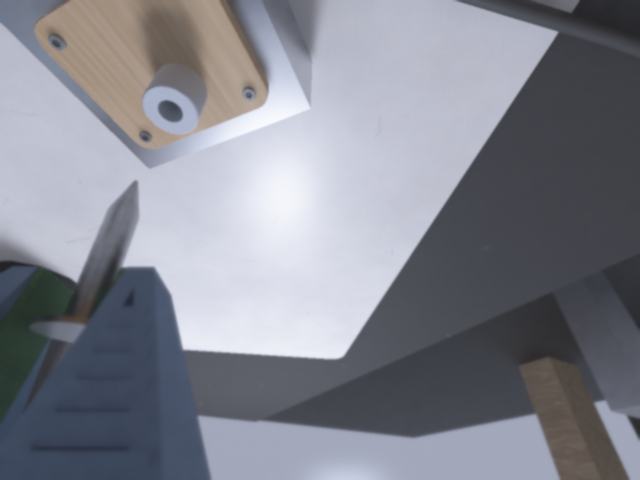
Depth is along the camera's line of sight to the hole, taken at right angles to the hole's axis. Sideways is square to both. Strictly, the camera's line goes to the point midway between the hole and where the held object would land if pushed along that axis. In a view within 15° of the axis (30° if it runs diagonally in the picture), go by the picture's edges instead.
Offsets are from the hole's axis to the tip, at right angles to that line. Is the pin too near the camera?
Yes
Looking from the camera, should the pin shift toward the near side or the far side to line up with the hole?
Far side
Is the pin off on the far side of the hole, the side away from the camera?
No
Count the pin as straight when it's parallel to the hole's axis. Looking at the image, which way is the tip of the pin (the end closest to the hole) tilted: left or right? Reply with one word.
left
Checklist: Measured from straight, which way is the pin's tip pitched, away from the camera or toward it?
The tip is pitched 6° toward the camera.
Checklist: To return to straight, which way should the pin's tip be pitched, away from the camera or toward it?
The tip should be pitched 6° away from the camera.
